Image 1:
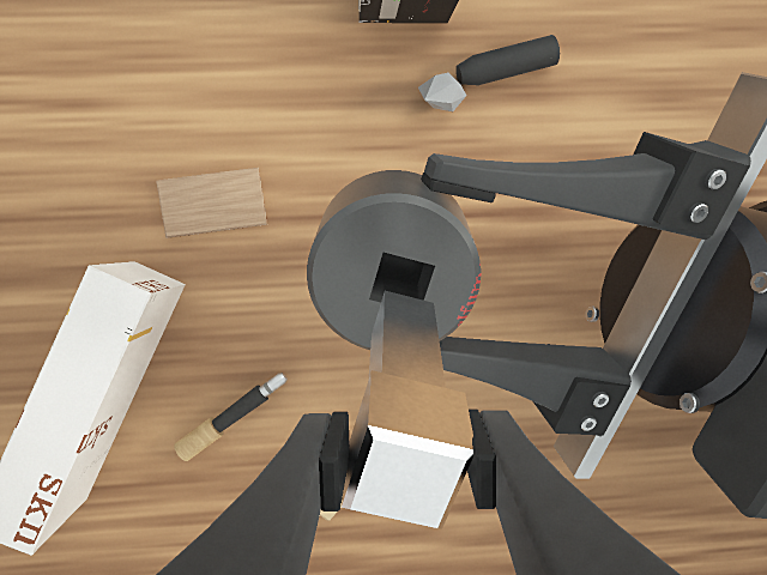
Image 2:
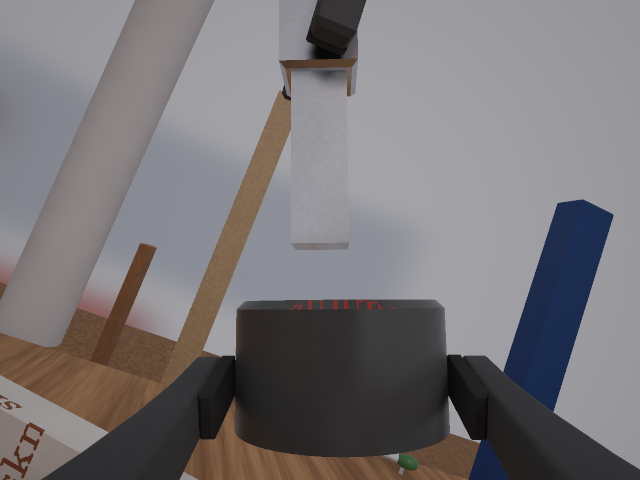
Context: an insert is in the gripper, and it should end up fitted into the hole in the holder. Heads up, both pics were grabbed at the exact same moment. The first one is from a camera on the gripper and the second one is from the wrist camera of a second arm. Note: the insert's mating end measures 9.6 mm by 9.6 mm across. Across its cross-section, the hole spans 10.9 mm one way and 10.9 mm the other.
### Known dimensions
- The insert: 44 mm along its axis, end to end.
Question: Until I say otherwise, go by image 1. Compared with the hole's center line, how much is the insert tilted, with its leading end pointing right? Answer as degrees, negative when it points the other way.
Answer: 0
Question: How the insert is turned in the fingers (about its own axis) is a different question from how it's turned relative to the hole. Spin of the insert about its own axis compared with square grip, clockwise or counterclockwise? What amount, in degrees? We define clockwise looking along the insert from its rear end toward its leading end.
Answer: clockwise, 17°
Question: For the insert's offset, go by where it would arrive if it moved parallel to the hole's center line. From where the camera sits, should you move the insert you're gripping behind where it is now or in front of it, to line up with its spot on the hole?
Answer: In front
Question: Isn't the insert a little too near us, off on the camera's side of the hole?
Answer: No
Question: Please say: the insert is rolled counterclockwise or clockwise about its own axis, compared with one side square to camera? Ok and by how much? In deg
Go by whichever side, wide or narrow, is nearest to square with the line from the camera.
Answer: clockwise, 18°
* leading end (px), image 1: (402, 318)
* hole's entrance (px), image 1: (401, 282)
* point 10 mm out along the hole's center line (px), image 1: (402, 304)
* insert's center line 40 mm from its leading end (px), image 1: (406, 463)
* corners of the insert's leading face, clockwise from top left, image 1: (384, 290), (433, 302), (419, 345), (371, 333)
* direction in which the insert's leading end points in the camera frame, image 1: [0.02, -0.42, 0.91]
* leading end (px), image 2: (321, 246)
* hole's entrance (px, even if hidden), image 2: (339, 300)
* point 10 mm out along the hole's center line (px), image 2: (339, 243)
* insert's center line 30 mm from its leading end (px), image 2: (319, 83)
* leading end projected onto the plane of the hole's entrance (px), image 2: (321, 300)
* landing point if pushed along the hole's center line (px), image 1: (401, 297)
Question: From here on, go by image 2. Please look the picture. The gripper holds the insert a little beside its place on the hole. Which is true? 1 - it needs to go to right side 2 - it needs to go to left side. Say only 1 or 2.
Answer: 1
